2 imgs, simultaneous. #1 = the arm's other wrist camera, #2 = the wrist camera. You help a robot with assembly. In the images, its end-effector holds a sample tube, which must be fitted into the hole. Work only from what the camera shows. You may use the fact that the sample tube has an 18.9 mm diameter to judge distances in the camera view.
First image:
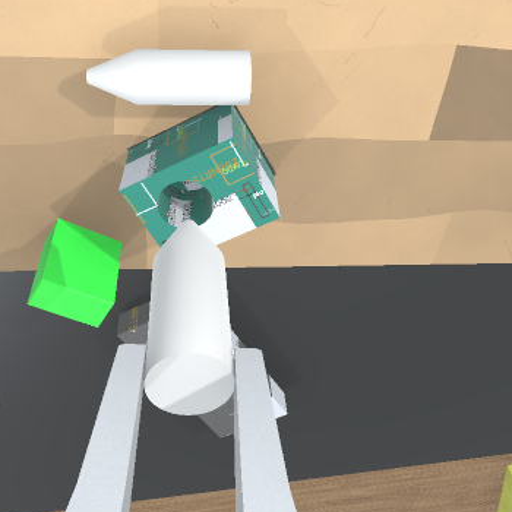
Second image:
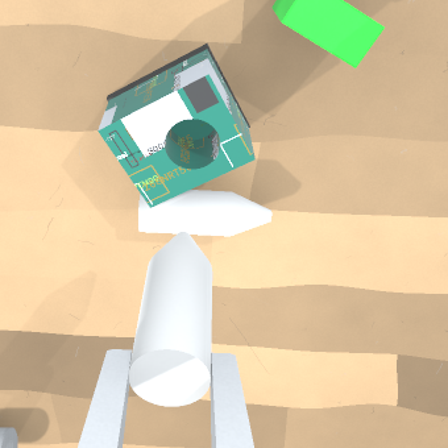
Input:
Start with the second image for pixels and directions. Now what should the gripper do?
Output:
Swing the sample tube's rear end 2° right, pivoting on its tip. Move the sample tube 2.5 mm right and 16.1 mm toward the camera. Then slide it straight in.
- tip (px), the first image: [188, 226]
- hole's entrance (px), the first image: [185, 205]
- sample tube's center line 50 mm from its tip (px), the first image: [189, 365]
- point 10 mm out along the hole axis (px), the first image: [184, 222]
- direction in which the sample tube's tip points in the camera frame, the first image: [-0.05, -0.48, 0.87]
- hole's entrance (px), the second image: [192, 144]
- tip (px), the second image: [183, 237]
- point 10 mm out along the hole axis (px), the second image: [192, 157]
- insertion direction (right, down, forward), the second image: [-0.01, -0.48, 0.88]
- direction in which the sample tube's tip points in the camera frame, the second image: [0.04, -0.48, 0.88]
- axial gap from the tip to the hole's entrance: 34.4 mm
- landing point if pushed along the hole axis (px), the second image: [184, 183]
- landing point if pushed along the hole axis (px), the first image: [192, 165]
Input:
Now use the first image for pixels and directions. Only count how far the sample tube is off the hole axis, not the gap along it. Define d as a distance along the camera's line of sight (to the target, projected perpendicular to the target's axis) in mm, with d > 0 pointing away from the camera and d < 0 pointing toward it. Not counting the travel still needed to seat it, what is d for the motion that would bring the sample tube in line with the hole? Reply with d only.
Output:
16.3
